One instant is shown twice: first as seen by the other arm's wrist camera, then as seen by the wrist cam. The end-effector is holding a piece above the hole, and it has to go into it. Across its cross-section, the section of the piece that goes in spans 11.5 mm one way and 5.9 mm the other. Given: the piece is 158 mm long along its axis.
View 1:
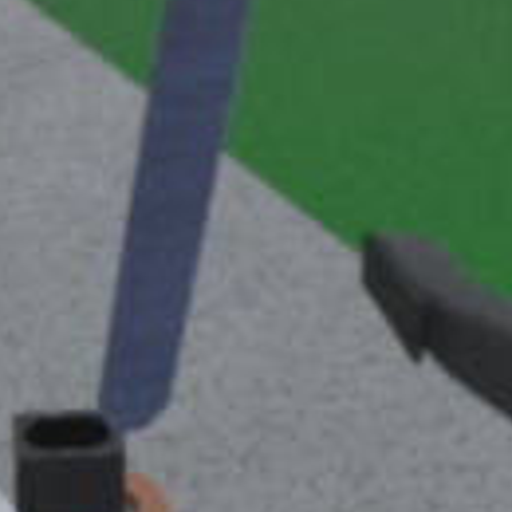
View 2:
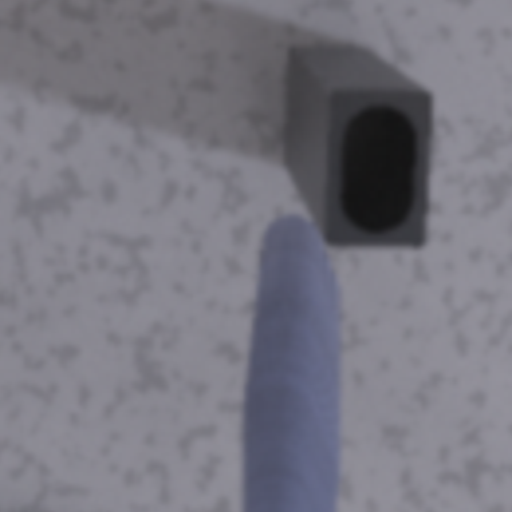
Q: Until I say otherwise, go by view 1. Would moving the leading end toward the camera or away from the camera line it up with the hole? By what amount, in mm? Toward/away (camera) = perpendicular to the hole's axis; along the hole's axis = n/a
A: away, 7 mm

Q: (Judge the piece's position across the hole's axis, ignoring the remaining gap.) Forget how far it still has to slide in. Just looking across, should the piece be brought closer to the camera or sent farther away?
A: farther away

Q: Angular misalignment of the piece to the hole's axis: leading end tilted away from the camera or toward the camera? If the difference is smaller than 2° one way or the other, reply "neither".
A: away

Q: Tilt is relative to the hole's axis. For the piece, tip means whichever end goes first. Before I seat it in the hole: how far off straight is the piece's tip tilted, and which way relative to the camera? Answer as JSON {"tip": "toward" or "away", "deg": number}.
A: {"tip": "away", "deg": 4}

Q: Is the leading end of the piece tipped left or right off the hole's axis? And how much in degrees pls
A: left, 7°

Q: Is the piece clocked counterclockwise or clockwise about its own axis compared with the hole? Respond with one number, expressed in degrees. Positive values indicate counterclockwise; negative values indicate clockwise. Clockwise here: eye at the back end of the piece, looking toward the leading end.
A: 25

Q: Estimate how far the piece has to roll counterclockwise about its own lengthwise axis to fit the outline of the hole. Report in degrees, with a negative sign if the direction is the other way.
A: -25

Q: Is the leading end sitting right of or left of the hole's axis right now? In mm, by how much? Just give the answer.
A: right, 9 mm

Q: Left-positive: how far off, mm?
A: -9 mm
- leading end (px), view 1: (129, 422)
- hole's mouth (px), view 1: (67, 432)
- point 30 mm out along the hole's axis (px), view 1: (66, 260)
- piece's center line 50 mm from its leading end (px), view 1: (186, 113)
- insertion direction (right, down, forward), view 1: [0.01, 0.88, 0.48]
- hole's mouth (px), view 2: (378, 169)
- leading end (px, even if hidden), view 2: (301, 257)
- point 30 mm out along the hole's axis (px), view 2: (408, 205)
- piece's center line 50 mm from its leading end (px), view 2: (293, 411)
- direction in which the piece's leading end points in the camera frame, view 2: [0.08, -0.39, 0.92]
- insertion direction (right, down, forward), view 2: [0.00, -0.28, 0.96]
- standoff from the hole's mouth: 8 mm
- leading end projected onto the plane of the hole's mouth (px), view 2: (297, 246)
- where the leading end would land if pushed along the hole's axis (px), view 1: (129, 465)

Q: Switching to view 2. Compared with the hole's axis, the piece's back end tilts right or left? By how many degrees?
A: left, 4°
